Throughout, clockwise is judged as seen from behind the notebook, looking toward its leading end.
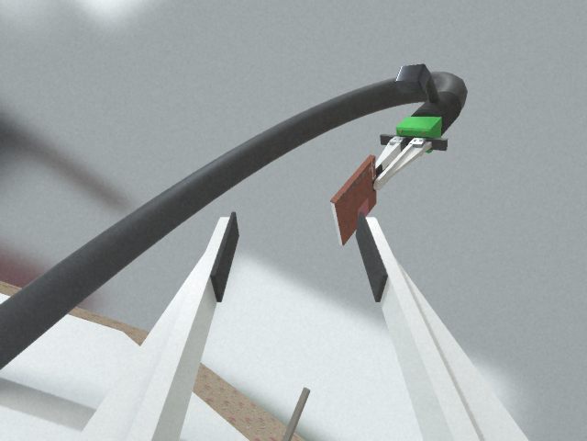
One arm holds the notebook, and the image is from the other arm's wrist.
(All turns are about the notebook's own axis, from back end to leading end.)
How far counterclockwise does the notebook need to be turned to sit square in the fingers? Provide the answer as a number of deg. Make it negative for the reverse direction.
-9.0
